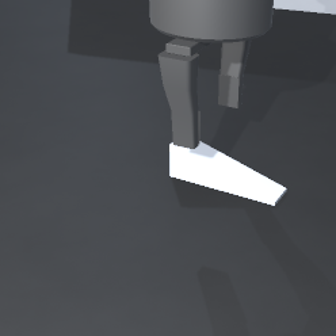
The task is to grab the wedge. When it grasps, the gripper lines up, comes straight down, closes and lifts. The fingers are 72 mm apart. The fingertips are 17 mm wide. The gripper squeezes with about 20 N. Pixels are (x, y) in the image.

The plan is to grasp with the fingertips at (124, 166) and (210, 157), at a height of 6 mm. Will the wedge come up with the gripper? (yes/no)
no
